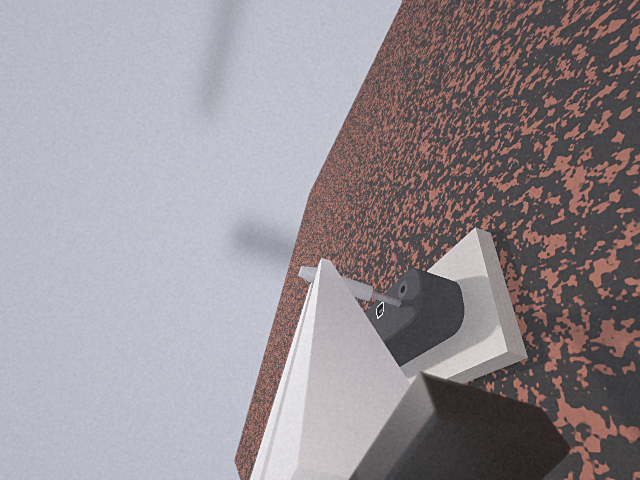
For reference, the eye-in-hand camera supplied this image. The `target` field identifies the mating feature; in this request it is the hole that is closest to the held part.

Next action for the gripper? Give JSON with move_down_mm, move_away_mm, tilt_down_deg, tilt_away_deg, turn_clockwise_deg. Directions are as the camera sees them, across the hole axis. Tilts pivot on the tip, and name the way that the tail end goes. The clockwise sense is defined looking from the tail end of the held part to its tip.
{"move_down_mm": -7.7, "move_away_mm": 2.3, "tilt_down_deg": 0, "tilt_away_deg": -2, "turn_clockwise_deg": 0}
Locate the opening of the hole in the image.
x=402, y=289
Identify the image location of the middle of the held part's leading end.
x=400, y=303
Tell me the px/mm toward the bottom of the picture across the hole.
1.8
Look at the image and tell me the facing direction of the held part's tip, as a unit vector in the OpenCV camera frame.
[0.94, 0.32, 0.14]
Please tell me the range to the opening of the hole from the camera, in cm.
18.1 cm
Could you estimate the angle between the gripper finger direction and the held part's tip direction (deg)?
90°
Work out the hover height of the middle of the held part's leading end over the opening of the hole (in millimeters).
0.2 mm
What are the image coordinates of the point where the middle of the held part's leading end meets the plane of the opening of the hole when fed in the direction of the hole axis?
x=400, y=303
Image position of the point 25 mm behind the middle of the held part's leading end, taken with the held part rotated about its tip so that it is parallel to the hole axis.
x=357, y=290
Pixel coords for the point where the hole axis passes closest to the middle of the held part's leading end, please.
x=402, y=289
